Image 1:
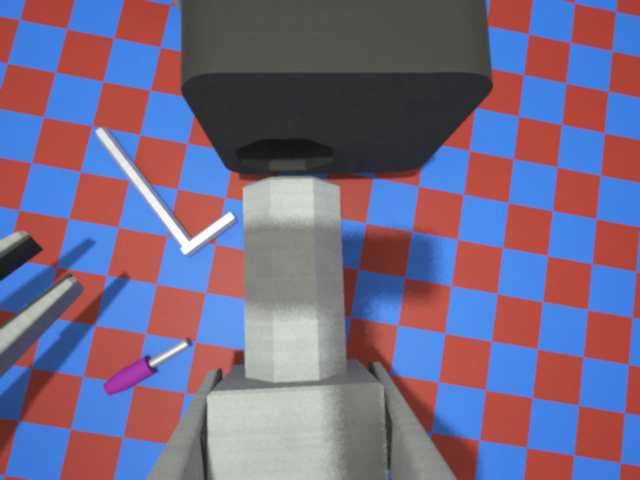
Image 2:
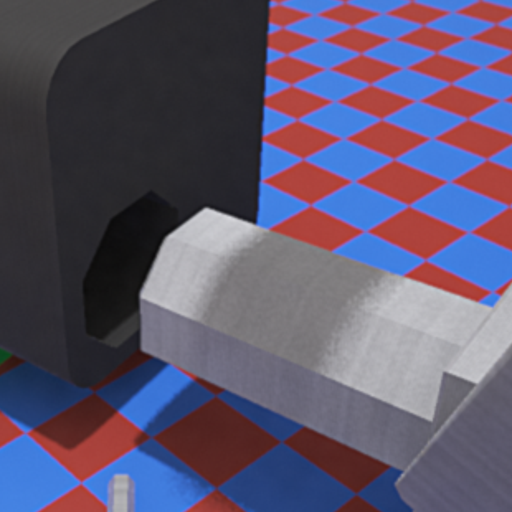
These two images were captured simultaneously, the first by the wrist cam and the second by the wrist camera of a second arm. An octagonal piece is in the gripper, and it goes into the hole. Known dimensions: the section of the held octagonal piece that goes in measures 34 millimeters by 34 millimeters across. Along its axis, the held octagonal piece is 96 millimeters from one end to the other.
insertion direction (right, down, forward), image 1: [-0.04, -0.99, 0.11]
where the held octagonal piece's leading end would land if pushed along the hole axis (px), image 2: (138, 267)
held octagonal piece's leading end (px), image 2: (182, 285)
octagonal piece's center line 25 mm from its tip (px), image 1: (293, 255)
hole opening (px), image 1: (286, 156)
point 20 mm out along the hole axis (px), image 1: (287, 209)
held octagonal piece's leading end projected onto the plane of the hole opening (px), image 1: (290, 156)
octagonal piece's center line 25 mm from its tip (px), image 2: (280, 325)
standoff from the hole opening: 12.3 mm
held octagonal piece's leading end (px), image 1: (291, 188)
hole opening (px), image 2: (133, 270)
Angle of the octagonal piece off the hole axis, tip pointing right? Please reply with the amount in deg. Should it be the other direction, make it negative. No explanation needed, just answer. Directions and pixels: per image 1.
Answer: 0
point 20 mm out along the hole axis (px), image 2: (206, 300)
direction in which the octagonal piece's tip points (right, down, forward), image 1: [-0.04, -0.99, 0.11]
